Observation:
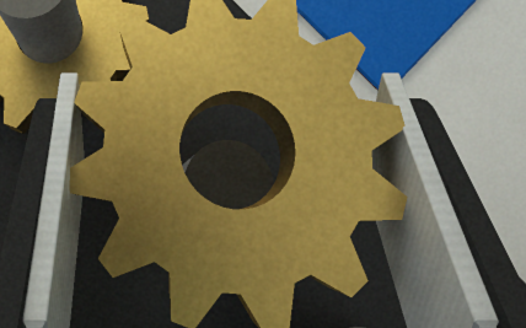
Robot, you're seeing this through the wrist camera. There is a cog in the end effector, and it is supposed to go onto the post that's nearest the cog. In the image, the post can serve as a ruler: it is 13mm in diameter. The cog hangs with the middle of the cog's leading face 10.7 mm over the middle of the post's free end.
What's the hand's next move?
Swing the cog's rear end 2° right, pivoting on its leading end. Move the cog 1.3 mm right and 3.4 mm down in the image. Then guide it straight on.
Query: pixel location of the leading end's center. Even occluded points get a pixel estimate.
(228, 156)
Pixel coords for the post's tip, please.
(228, 186)
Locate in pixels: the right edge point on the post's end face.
(273, 186)
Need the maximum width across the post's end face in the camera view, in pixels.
95 px
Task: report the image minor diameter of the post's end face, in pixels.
89 px
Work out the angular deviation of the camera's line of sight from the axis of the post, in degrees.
8°
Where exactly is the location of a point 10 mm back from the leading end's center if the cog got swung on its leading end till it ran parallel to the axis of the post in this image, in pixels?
(239, 150)
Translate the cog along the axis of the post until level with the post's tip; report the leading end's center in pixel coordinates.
(219, 161)
